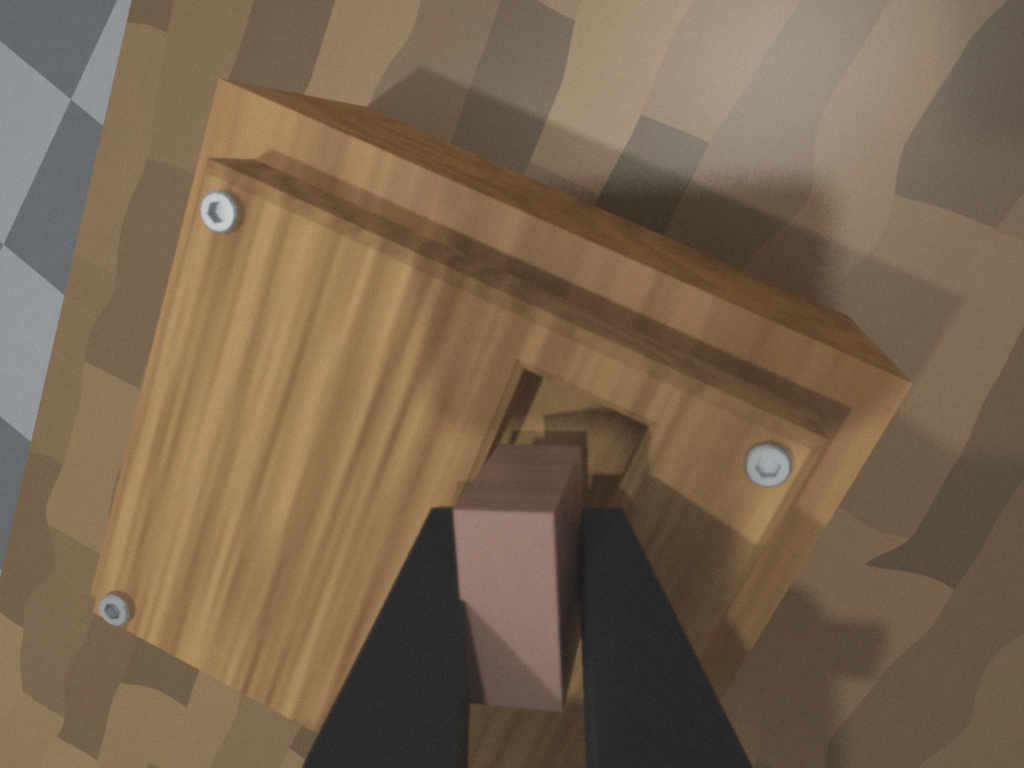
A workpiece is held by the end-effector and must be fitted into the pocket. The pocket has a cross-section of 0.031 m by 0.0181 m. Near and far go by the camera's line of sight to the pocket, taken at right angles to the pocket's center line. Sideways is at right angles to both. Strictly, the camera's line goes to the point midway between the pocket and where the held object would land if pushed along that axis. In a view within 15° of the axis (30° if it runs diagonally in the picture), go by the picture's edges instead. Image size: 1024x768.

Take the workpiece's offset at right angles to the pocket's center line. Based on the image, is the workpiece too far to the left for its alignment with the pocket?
No

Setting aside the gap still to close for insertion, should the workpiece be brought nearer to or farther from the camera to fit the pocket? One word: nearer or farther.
nearer

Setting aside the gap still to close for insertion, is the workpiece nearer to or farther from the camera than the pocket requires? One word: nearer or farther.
farther

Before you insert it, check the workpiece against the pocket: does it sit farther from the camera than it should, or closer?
Farther

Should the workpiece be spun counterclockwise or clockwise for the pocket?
Clockwise

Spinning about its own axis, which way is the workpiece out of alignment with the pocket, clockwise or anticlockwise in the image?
It's out anticlockwise.
